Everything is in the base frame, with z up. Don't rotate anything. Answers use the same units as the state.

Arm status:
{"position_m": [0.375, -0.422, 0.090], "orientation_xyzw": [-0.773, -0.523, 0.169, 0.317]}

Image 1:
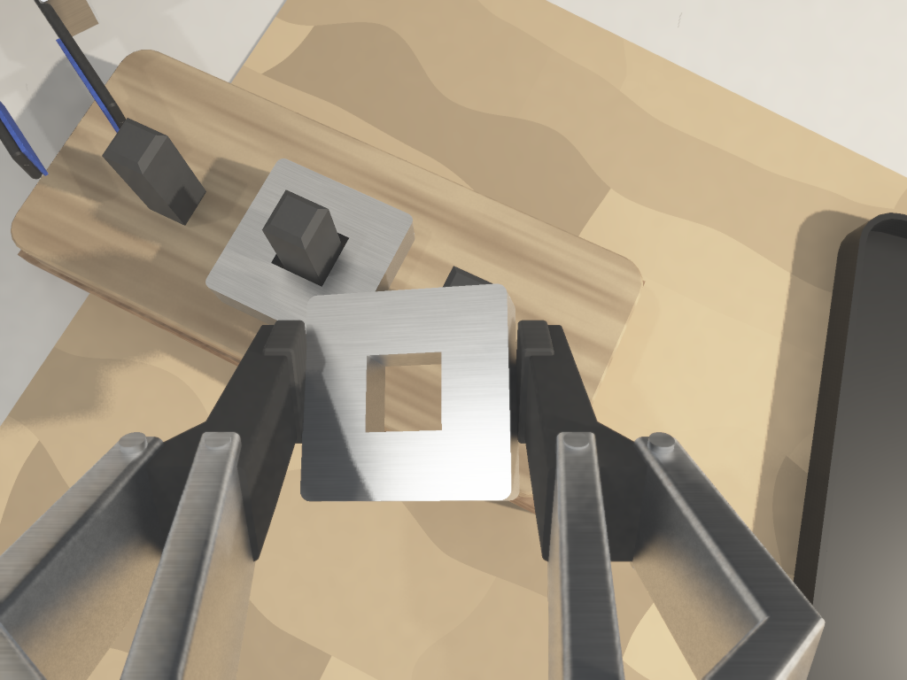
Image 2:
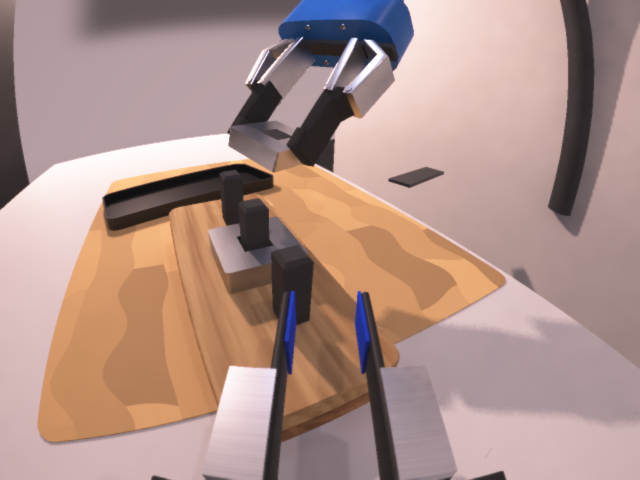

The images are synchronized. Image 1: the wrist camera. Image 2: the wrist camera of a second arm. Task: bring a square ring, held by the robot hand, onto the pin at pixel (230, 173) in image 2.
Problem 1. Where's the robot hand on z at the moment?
0.090
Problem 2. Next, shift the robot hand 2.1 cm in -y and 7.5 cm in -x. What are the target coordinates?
[0.300, -0.443, 0.090]
